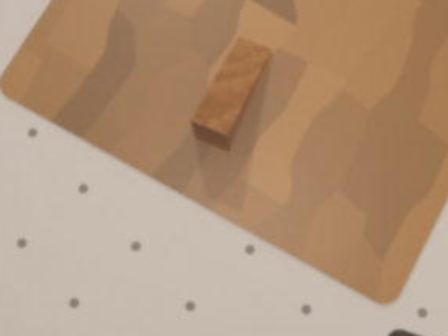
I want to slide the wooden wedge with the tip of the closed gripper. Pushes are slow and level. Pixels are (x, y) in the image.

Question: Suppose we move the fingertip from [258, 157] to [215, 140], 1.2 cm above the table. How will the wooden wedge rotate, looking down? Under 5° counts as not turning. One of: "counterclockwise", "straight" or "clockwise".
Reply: clockwise
